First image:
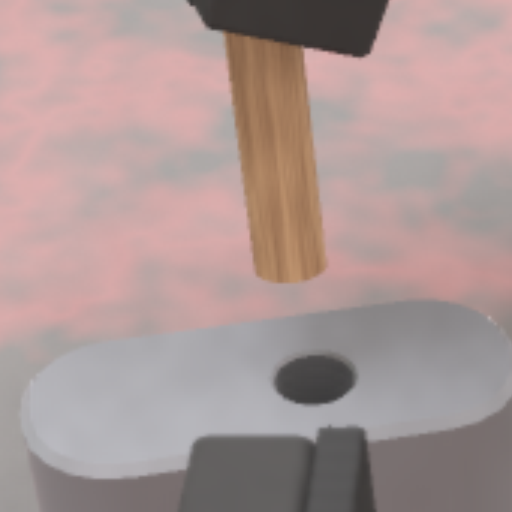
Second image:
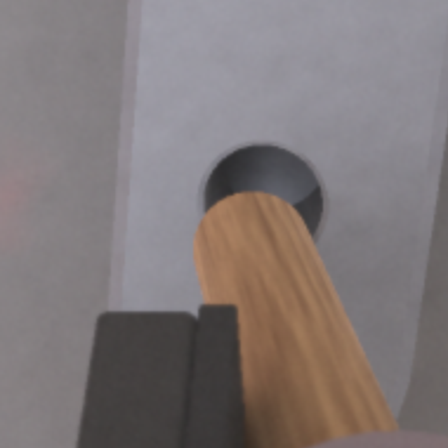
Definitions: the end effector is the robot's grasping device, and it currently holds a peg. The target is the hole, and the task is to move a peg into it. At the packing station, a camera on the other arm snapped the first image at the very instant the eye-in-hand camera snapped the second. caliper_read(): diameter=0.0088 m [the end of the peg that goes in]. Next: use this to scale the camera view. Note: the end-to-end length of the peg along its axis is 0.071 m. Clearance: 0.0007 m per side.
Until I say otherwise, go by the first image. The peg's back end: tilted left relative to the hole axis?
yes
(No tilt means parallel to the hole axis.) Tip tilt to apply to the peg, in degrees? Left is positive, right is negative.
+2°
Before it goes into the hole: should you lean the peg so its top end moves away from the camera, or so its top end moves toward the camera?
toward
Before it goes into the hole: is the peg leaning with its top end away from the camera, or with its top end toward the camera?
away
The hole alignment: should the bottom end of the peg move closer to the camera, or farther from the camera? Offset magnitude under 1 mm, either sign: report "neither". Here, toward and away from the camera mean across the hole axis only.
neither
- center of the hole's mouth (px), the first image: [314, 377]
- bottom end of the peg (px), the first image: [290, 266]
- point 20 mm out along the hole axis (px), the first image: [303, 247]
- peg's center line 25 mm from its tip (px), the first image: [266, 69]
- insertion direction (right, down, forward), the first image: [-0.04, 0.70, 0.71]
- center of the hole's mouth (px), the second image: [262, 205]
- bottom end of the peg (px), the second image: [251, 248]
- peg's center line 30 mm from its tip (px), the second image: [307, 407]
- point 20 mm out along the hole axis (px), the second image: [247, 282]
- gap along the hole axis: 17 mm
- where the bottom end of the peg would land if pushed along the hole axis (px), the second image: [264, 184]
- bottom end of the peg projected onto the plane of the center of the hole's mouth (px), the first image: [300, 379]
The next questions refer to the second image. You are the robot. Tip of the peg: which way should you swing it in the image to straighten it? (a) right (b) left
a
